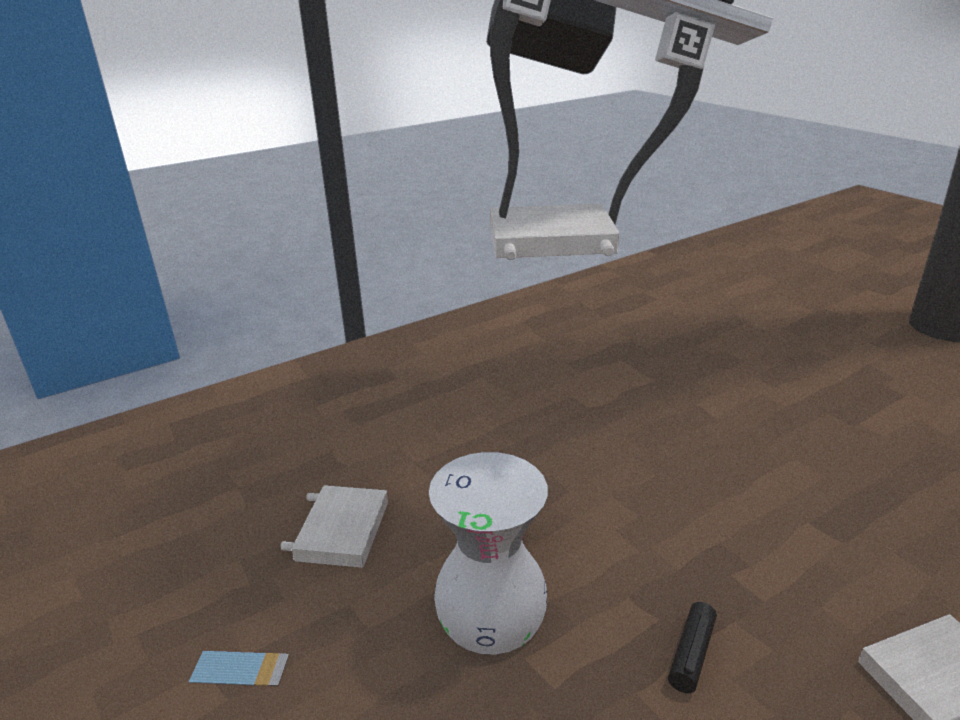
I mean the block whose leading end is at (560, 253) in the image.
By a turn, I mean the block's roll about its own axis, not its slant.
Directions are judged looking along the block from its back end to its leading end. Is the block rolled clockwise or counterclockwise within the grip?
Clockwise
